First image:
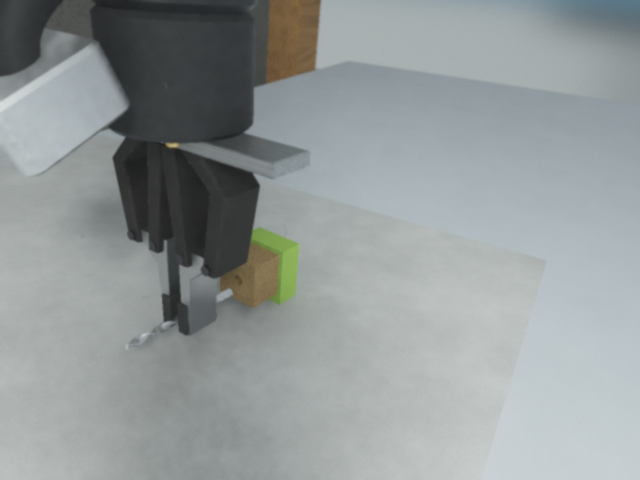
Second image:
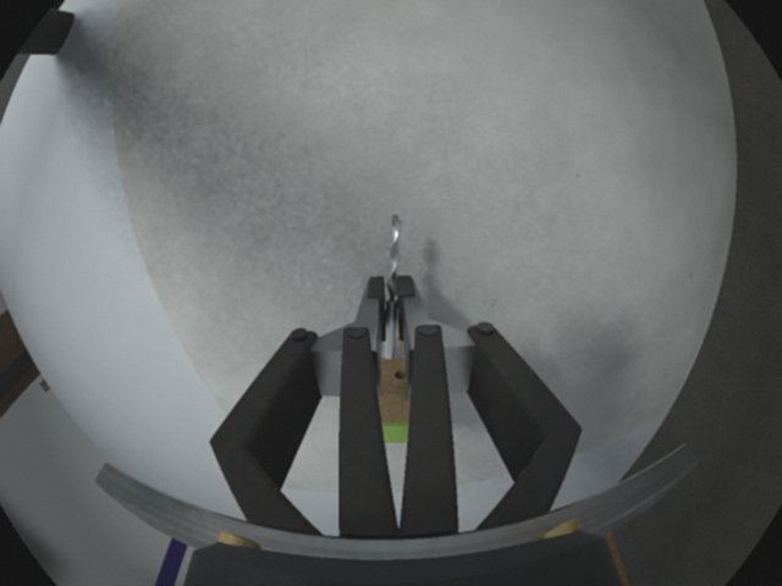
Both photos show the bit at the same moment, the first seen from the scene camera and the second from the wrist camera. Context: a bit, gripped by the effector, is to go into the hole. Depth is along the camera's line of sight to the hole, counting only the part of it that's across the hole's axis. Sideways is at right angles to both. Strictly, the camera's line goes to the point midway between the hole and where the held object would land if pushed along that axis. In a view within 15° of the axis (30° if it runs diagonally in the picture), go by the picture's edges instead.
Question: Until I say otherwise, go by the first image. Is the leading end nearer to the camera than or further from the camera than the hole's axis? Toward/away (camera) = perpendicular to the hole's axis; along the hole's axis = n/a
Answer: Nearer
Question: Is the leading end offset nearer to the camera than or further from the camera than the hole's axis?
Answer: Nearer
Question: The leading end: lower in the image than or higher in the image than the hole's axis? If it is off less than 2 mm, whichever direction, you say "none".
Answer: Lower
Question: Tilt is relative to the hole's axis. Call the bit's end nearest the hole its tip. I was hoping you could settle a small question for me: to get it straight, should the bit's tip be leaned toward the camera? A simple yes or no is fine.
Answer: No
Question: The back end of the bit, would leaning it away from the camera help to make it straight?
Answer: No
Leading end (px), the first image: (230, 291)
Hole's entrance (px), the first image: (238, 280)
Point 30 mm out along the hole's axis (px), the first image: (195, 303)
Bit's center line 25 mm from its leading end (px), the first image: (191, 312)
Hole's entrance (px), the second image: (400, 375)
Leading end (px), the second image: (389, 356)
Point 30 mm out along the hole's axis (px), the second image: (399, 318)
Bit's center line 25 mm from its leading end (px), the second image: (391, 304)
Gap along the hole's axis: 10.7 mm
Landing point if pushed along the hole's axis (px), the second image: (390, 375)
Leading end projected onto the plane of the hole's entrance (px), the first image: (244, 283)
